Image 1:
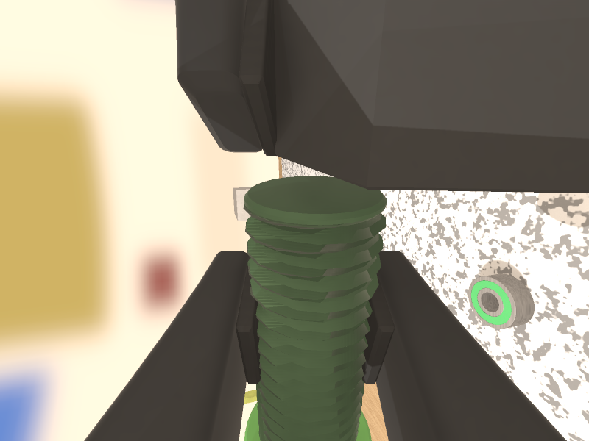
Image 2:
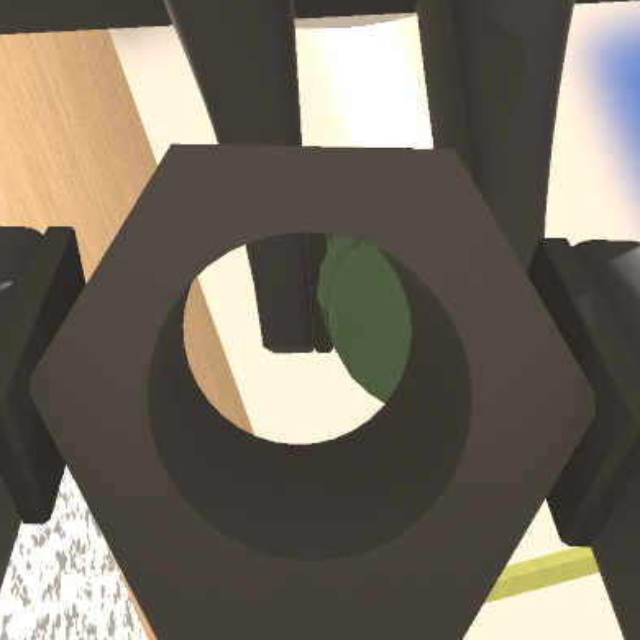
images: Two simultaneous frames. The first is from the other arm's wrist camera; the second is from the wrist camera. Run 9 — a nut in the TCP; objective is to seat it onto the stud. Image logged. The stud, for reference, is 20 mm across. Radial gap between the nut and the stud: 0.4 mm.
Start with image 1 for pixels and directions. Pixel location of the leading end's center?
(417, 157)
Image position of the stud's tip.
(314, 190)
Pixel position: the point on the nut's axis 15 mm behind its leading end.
(439, 19)
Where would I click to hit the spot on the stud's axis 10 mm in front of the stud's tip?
(316, 113)
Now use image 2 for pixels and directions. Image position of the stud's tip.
(428, 317)
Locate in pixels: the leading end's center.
(296, 328)
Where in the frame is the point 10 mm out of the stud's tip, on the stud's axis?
(459, 345)
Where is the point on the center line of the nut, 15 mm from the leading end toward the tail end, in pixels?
(306, 384)
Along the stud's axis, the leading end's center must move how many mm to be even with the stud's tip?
4.6 mm
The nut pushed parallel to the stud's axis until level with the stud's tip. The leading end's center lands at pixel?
(294, 316)
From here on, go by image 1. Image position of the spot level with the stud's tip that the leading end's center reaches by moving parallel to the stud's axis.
(411, 191)
